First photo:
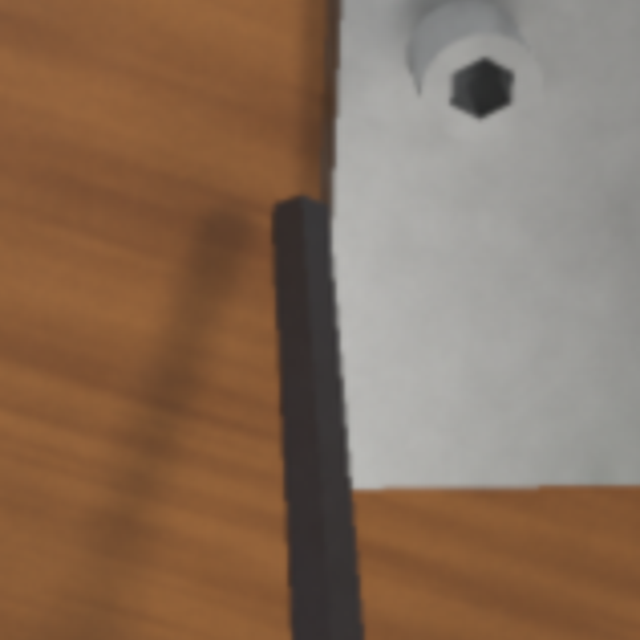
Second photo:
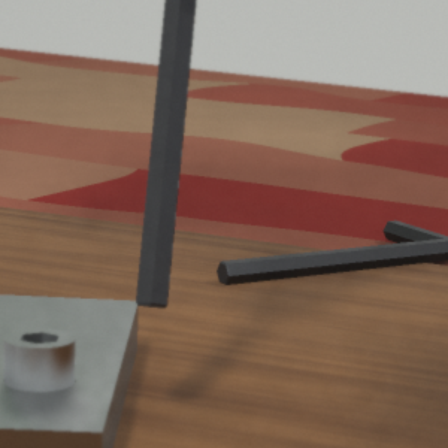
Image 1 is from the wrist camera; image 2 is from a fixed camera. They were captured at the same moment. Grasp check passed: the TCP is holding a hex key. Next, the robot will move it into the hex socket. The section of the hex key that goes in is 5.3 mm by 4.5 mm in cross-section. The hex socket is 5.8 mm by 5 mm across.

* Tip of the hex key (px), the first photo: (299,211)
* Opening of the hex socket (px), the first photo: (482,88)
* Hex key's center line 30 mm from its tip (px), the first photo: (323,575)
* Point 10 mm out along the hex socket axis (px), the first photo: (512,152)
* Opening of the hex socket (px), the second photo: (39,338)
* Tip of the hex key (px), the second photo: (151,306)
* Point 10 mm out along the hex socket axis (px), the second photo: (40,268)
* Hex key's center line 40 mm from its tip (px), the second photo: (177,38)
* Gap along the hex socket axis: 3 mm
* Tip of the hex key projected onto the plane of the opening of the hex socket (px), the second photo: (150,324)
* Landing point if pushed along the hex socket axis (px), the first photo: (296,193)
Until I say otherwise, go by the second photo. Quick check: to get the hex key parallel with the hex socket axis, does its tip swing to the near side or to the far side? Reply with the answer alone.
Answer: Far side
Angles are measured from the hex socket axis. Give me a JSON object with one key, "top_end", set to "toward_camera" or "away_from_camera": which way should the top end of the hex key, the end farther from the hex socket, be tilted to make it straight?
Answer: {"top_end": "toward_camera"}
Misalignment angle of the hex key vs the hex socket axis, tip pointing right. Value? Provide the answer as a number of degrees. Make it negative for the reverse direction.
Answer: -4.5
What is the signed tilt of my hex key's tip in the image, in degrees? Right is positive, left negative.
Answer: -4.5°
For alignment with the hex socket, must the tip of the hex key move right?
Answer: No
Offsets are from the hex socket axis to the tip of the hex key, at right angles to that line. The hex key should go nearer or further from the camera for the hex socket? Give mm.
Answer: Nearer, 8 mm.
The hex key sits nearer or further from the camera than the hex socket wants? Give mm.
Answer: Further, 8 mm.
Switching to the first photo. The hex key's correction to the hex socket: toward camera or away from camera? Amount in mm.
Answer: Toward camera, 4 mm.
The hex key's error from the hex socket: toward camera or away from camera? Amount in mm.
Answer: Away from camera, 4 mm.
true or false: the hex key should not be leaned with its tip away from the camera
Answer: false
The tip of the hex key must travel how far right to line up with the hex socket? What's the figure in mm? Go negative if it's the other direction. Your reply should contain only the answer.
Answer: 17
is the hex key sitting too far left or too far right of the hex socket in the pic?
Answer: too far left
